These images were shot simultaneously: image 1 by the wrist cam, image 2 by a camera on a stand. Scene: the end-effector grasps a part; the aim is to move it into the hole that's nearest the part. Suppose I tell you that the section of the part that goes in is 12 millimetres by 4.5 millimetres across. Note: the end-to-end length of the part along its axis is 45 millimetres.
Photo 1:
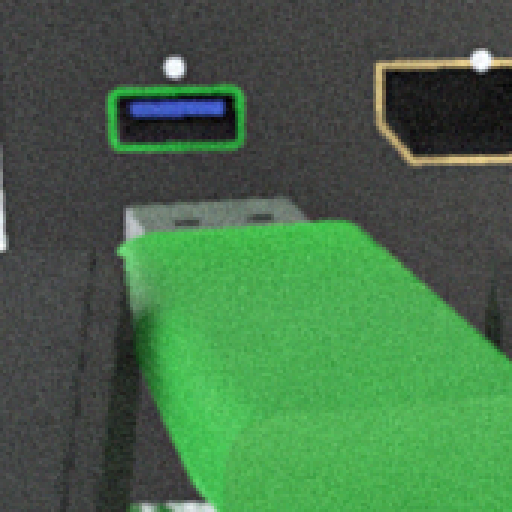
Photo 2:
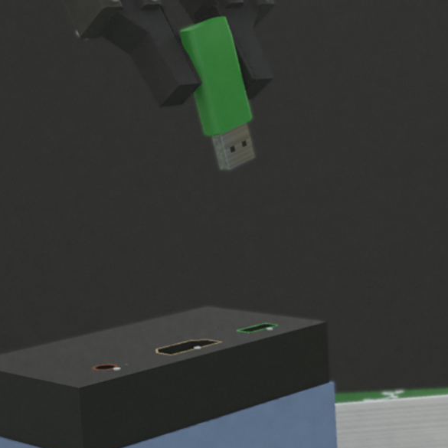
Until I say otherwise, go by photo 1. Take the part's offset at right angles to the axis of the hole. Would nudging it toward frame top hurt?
Yes
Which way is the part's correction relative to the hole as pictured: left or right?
Left
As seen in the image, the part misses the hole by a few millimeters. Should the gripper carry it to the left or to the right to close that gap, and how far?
To the left, 6.5 mm
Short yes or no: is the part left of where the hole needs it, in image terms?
No
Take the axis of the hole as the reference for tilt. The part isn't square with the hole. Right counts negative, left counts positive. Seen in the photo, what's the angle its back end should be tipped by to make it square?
14°
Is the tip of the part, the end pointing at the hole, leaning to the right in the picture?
No
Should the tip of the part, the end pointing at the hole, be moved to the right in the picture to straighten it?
Yes
